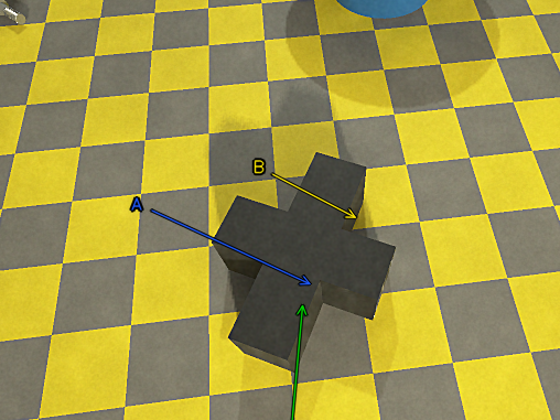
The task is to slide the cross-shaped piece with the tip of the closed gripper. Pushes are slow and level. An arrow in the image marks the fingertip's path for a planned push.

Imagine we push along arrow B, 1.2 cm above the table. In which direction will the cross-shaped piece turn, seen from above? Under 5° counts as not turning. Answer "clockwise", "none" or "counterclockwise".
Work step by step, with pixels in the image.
The push goes from [272, 174] to [355, 217].
In the image, it goes mostly right.
The center of mass is at [306, 259].
The push's line passes above the center of mass.
Pushing right, above the center of mass, turns it clockwise.
Answer: clockwise
